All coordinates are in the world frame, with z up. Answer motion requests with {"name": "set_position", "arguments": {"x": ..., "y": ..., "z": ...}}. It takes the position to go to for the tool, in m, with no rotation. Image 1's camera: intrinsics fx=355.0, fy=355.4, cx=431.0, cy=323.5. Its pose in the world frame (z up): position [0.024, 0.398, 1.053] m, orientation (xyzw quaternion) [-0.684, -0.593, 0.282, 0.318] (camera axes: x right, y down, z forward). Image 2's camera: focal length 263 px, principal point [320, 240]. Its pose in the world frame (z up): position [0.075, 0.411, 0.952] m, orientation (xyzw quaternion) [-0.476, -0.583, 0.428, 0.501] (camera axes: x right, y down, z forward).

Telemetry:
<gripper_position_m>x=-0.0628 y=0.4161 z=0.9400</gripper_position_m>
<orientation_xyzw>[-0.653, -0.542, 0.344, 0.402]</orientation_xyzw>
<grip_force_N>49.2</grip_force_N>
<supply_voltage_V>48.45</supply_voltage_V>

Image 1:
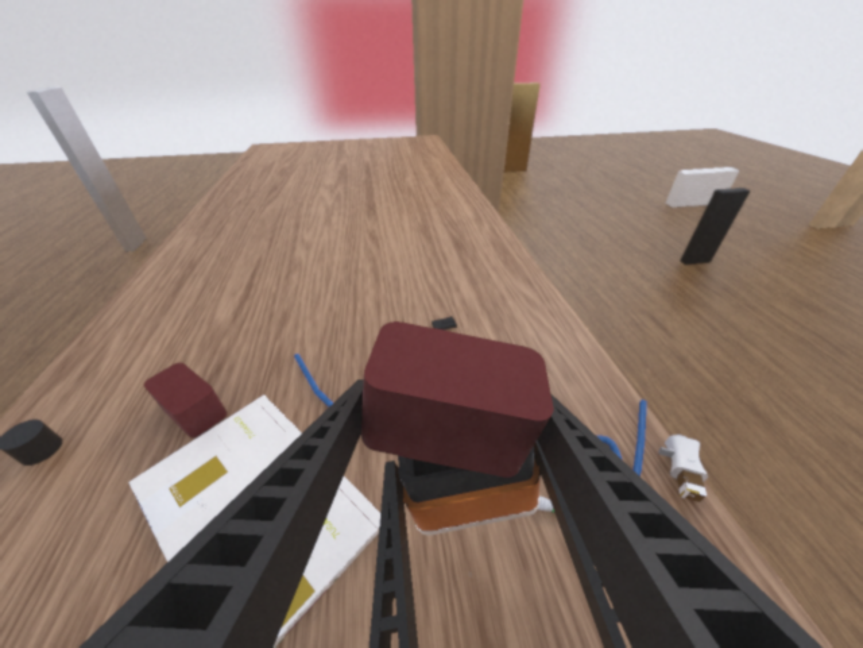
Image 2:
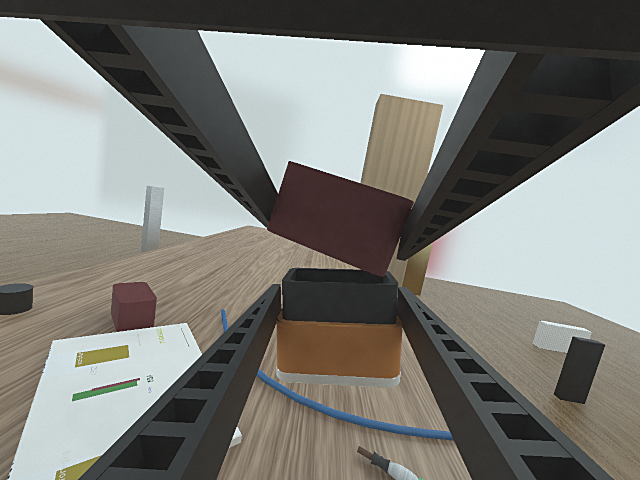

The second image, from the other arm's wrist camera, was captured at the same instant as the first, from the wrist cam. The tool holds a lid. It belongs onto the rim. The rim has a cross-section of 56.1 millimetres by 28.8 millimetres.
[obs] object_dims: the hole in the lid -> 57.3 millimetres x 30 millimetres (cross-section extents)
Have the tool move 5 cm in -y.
{"name": "set_position", "arguments": {"x": -0.0628, "y": 0.3661, "z": 0.9400}}
